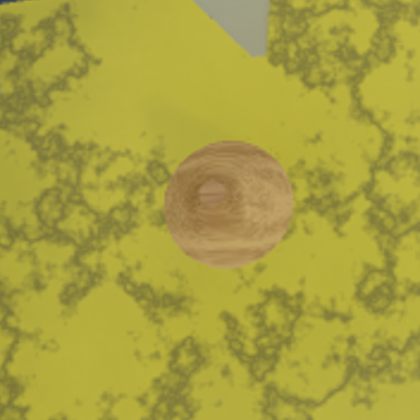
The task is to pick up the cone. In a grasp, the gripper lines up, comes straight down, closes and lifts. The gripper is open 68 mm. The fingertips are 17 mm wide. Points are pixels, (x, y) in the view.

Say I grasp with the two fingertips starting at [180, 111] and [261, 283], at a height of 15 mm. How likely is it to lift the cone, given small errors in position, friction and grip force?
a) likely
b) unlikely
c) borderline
c
